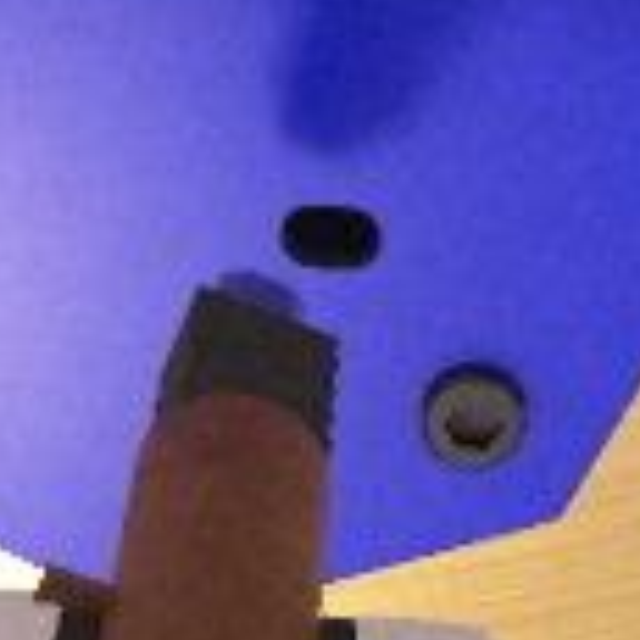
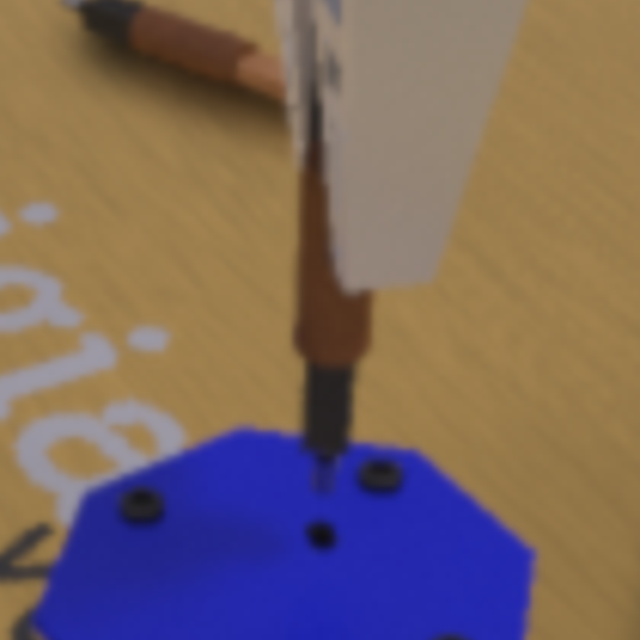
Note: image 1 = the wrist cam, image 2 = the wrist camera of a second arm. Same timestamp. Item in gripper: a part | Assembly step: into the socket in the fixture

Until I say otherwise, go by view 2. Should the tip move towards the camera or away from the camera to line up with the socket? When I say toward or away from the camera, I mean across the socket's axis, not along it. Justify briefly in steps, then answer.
View 2: tip at (323, 483), socket at (321, 535)
View 1: tip at (258, 299), socket at (330, 237)
Let g be the gap along the axis, d the offset away from view 2's camera, and s the offset to the right in view 2
s ≈ 0.0 mm
In view 2 it looks 5.6 mm out along the axis: 0.75 g + 0.66 d = 5.6
In view 1 it looks -3.0 mm across the axis (right is positive): 0.97 d - 0.24 s = -3.0
Solving: g = 10.2 mm, d = -3.1 mm
Final answer: Away

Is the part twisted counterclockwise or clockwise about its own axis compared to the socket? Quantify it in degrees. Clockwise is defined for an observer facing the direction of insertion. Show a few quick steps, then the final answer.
Across its tip, its midline runs from (312, 482) to (335, 484)
Matched to the socket, that would run from (312, 484) to (335, 481)
So it's rolled about 18° clockwise
Final answer: Clockwise, 18°

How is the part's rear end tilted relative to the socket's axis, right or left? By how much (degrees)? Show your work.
Tip at (323, 483)
20 mm back along its center line: (332, 328)
If it were straight, that would be at (330, 328)
The difference has a component of 2.2 px right
At about 9.97 px/mm, that's 2.2 / 9.97 = 0.2 mm
Its rear end leans asin(0.2 / 20) = 1° that way, so its tip points left
Final answer: Right, 1°

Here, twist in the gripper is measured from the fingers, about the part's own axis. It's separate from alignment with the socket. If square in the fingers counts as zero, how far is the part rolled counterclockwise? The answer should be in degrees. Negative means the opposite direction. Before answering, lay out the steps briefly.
Across its tip, its midline runs from (312, 482) to (335, 484)
Square in the fingers, that would run from (312, 484) to (335, 481)
So it's rolled about 18° clockwise
Final answer: -18
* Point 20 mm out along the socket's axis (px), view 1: (314, 412)
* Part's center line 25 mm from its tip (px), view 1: (220, 563)
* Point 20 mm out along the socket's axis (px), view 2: (328, 391)
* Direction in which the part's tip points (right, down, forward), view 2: [-0.01, 0.81, 0.59]
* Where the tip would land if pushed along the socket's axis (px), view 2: (320, 554)
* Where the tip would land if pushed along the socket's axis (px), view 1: (270, 217)
